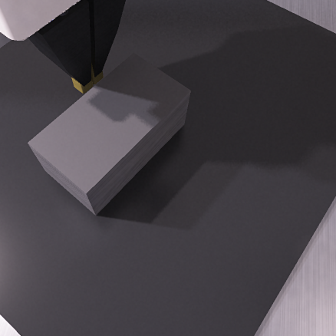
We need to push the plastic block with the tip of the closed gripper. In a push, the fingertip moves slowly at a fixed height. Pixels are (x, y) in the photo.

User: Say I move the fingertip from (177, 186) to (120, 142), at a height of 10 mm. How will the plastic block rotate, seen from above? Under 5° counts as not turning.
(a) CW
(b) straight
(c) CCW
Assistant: b
